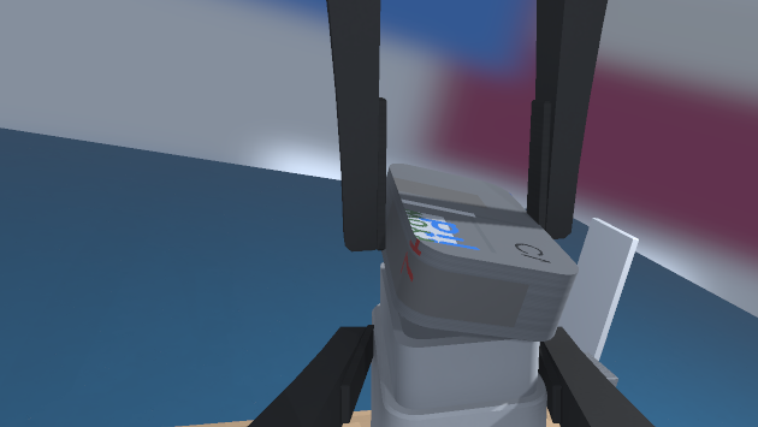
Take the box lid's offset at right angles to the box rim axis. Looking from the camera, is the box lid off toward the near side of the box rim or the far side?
Near side

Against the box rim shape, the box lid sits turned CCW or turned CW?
CCW

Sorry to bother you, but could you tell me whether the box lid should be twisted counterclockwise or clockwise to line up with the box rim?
Clockwise

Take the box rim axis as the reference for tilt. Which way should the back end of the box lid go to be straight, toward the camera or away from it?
Away from the camera, by 4°.

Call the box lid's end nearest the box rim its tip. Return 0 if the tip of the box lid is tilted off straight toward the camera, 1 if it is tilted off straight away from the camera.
1

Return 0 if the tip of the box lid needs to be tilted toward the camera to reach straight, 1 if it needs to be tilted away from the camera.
0

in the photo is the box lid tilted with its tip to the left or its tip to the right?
left

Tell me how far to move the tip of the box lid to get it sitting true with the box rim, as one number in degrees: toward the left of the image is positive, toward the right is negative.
-15°

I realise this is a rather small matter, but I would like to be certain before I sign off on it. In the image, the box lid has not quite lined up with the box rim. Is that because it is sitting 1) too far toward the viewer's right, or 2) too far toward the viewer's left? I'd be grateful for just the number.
1

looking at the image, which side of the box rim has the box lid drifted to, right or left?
right
